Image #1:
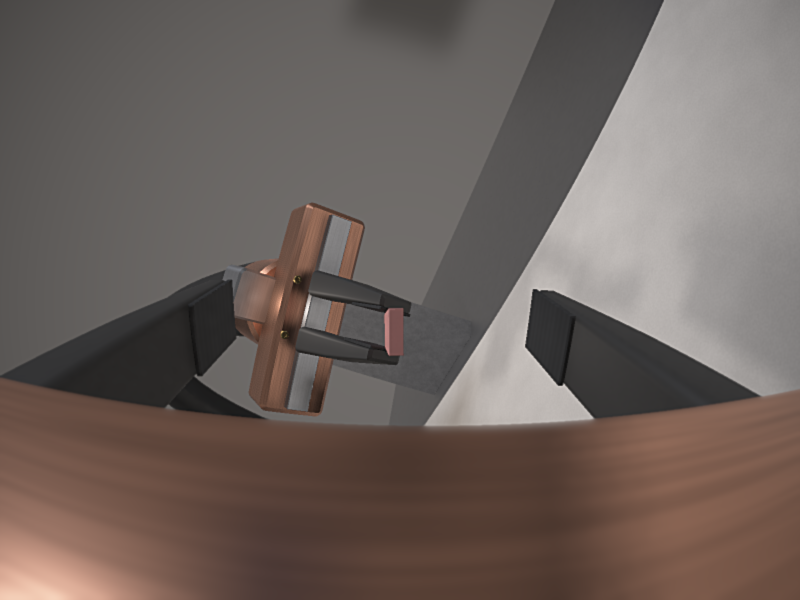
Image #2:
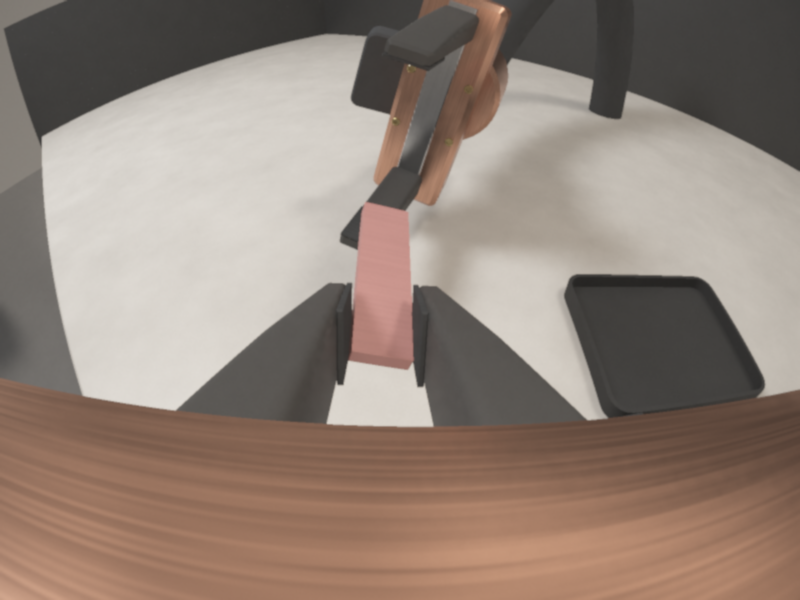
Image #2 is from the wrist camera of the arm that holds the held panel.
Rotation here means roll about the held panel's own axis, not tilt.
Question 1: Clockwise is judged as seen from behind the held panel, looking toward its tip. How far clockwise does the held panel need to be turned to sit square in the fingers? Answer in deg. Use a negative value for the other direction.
-13
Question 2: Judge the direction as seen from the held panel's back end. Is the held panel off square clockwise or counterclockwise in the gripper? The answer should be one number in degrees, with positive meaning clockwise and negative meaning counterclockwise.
+13
